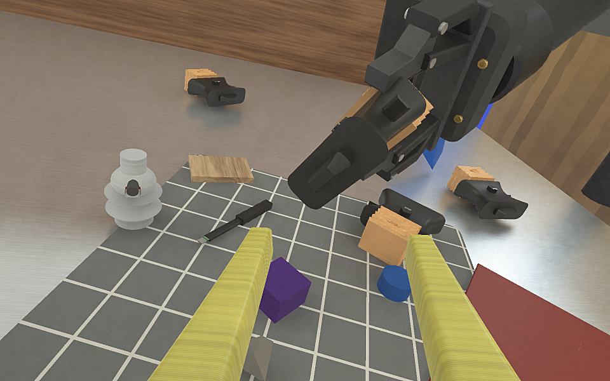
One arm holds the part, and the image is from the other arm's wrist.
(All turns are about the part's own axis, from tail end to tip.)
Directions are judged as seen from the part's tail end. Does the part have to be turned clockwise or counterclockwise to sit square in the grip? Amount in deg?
Clockwise, 29 degrees
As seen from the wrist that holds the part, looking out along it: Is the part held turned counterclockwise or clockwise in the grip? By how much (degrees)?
Counterclockwise, 29 degrees
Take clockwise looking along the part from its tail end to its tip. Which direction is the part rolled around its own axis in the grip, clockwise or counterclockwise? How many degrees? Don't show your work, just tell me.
Counterclockwise, 29 degrees
